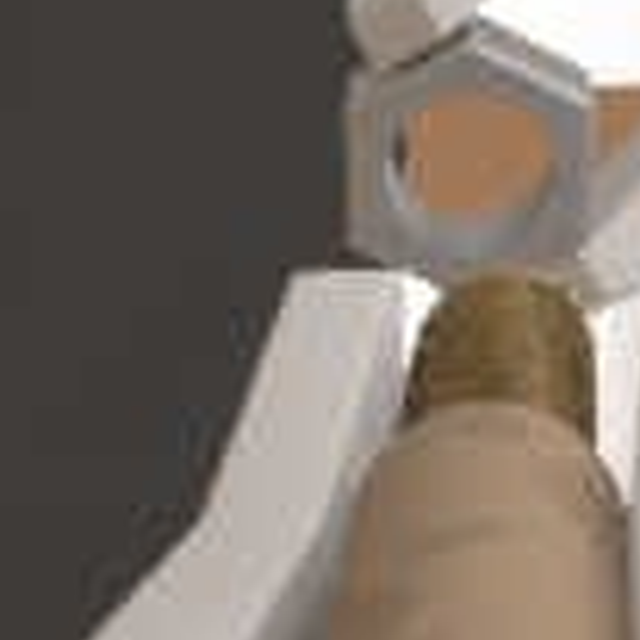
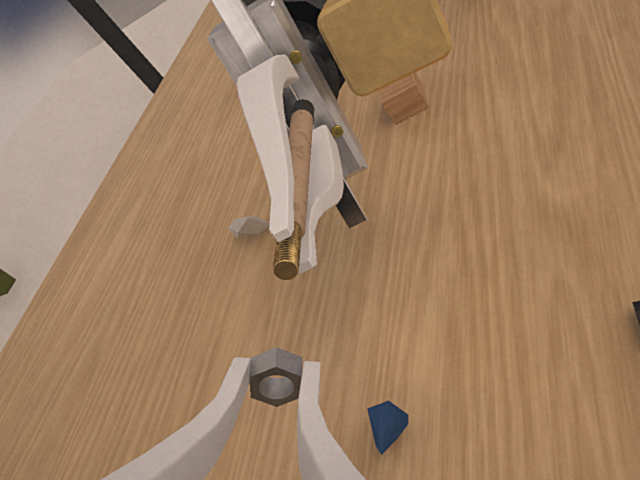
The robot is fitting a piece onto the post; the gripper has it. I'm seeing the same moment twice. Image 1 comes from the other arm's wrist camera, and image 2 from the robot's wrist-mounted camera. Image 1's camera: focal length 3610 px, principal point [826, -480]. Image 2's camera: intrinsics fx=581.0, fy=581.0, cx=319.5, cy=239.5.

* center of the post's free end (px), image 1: [504, 355]
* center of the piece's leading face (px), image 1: [471, 175]
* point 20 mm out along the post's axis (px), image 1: [517, 192]
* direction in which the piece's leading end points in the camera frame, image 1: [0.09, 0.11, -0.99]
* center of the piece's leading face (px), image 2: [277, 366]
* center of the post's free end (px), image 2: [285, 270]
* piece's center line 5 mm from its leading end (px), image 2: [276, 387]
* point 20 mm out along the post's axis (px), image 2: [278, 333]
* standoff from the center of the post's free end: 26.6 mm
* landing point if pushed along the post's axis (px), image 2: [286, 278]
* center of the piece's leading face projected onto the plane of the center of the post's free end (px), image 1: [442, 387]
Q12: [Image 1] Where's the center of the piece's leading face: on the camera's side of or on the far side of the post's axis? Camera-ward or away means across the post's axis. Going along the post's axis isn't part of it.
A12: far side
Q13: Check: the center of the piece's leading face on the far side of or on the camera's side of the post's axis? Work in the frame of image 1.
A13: far side
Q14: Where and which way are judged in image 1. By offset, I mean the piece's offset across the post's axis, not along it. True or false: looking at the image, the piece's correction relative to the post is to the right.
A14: True
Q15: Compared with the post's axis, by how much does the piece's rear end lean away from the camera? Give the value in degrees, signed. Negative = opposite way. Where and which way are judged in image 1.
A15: -2.3
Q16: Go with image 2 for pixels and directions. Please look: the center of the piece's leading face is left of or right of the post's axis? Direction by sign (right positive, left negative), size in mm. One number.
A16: +0.3
